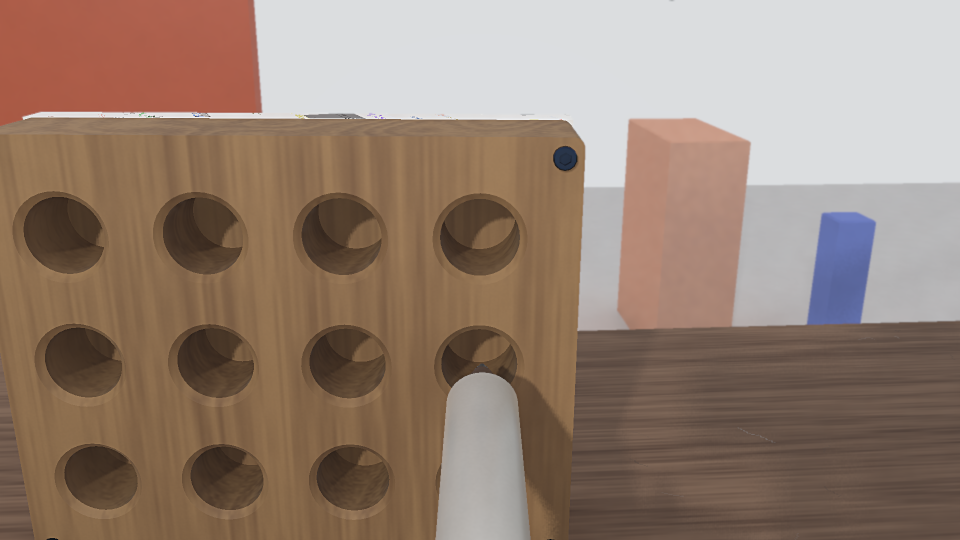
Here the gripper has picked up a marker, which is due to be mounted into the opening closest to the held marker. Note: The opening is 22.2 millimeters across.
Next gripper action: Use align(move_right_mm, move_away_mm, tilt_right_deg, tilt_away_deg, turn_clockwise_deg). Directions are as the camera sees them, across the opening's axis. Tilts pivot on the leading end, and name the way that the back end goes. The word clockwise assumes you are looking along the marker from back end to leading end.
align(-0.8, 0.4, 0, 0, 0)
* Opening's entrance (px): (479, 367)
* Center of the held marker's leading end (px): (481, 366)
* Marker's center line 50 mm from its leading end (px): (482, 457)
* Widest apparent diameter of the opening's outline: 76 px
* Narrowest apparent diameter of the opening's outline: 70 px
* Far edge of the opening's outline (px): (479, 401)
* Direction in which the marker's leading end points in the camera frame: [0.00, -0.31, 0.95]
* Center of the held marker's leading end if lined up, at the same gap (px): (479, 367)
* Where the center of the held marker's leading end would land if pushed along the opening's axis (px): (481, 366)
